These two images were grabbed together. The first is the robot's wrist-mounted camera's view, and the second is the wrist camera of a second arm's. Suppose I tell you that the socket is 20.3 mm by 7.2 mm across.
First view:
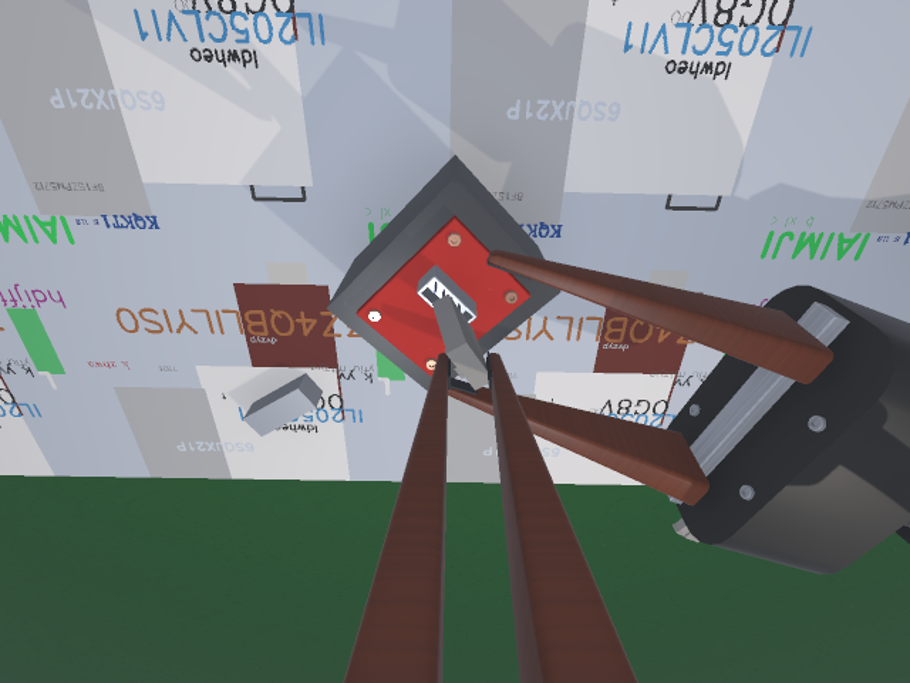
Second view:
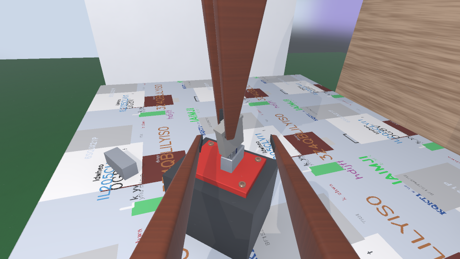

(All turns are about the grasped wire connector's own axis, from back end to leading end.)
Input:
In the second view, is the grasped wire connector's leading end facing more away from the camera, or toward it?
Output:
away
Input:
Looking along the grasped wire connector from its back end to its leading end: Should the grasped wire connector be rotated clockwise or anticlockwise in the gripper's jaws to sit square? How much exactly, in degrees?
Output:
27° clockwise
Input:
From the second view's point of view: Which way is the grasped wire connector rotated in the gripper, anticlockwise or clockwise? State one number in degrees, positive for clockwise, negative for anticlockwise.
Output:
-27
